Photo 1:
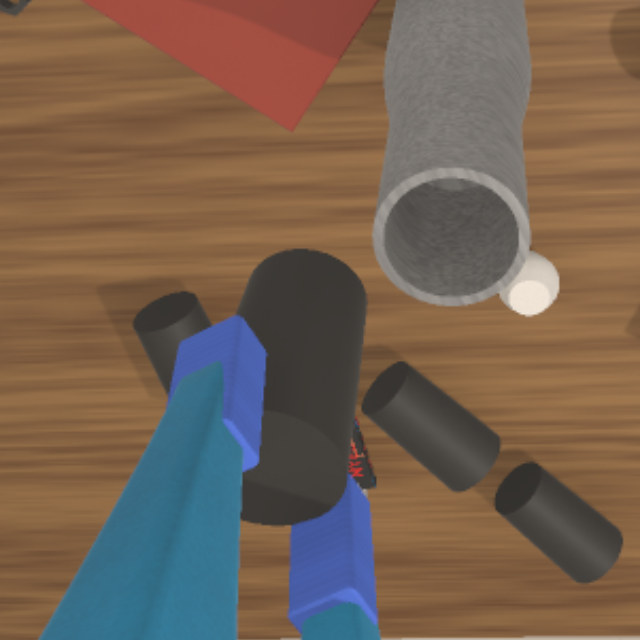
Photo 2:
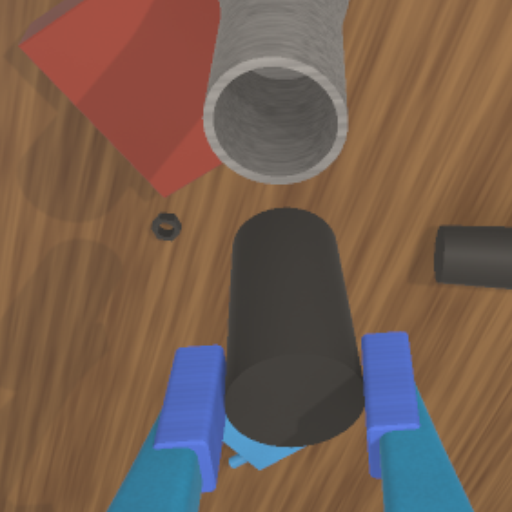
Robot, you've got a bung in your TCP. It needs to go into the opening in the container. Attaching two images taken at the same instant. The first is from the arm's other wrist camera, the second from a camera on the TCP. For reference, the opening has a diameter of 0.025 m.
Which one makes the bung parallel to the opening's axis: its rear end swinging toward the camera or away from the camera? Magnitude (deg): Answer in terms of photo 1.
toward, 5°
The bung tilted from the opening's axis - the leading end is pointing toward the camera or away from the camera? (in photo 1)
toward
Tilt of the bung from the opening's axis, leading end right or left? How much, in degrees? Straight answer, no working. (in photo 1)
right, 1°
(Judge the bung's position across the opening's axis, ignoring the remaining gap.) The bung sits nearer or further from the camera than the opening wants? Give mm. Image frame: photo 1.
Further, 16 mm.
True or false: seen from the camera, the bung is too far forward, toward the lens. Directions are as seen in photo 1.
False
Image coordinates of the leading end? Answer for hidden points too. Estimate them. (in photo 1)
(307, 298)
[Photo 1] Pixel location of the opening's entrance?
(451, 239)
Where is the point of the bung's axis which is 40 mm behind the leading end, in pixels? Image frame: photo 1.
(270, 448)
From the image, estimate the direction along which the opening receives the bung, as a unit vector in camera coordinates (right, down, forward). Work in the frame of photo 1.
[0.04, -0.57, 0.82]
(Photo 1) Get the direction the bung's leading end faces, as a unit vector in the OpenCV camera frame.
[0.07, -0.64, 0.77]
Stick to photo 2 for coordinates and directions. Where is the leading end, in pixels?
(285, 248)
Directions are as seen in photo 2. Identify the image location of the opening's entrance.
(276, 123)
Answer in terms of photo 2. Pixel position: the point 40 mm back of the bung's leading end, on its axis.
(294, 383)
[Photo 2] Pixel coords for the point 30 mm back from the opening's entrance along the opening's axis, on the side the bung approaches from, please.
(271, 206)
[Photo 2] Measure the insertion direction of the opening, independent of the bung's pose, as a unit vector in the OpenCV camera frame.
[-0.09, -0.63, 0.77]
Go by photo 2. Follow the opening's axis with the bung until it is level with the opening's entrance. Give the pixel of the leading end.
(285, 241)
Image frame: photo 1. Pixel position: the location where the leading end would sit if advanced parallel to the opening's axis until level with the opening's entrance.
(309, 290)
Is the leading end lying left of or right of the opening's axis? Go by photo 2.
right
